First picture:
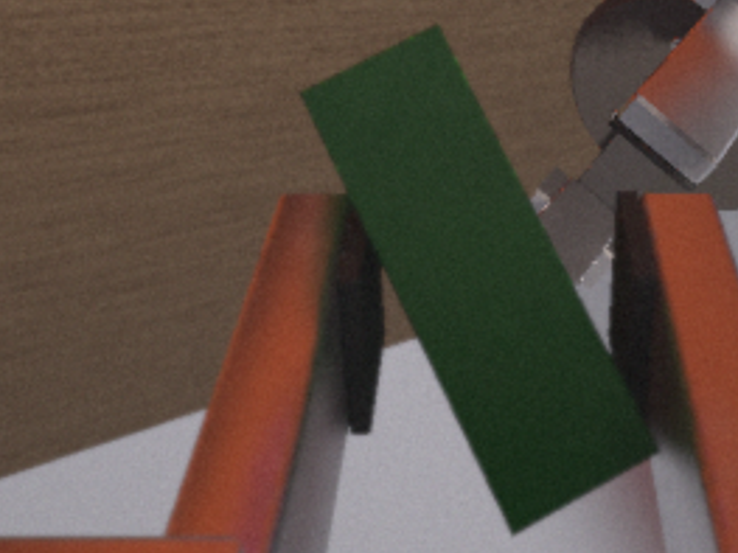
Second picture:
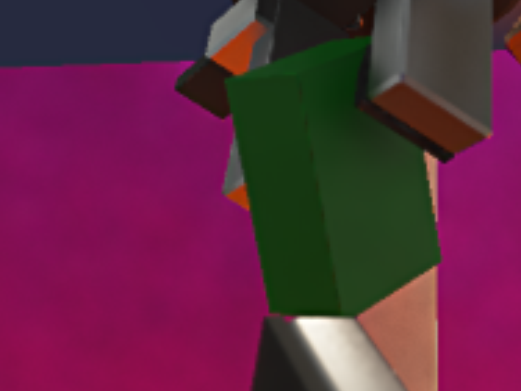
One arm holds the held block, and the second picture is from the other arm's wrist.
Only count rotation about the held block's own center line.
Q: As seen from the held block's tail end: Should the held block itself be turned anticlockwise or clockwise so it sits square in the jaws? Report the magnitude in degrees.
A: Clockwise, 27.5 degrees
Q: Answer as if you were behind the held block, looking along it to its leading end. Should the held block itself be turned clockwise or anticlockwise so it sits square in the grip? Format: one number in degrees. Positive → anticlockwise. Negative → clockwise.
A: -27.5
